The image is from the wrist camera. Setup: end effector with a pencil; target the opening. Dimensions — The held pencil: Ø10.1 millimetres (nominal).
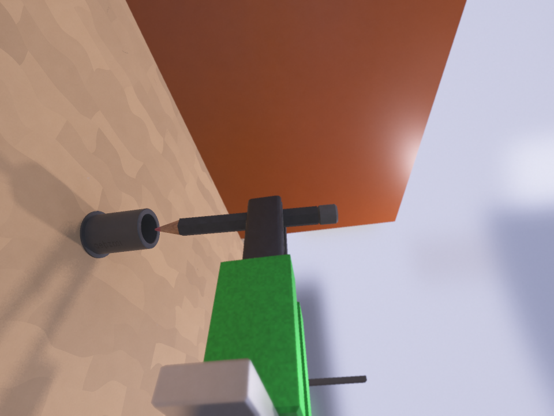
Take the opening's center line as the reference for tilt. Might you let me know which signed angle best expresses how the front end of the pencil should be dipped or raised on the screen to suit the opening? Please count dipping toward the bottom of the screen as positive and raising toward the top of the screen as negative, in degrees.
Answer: +1.7°

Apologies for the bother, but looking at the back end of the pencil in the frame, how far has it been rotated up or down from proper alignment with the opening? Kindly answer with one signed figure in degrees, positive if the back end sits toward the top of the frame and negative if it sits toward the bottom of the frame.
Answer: -1.7°

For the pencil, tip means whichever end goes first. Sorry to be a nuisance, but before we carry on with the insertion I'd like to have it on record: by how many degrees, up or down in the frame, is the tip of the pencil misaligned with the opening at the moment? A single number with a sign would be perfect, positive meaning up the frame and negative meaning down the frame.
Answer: +1.7°

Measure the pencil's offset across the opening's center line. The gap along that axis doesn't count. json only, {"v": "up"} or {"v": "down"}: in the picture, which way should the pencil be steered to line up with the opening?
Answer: {"v": "up"}

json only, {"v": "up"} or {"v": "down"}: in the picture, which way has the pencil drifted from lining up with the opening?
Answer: {"v": "down"}

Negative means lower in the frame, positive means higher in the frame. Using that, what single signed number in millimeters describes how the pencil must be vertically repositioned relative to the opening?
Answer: +1 mm
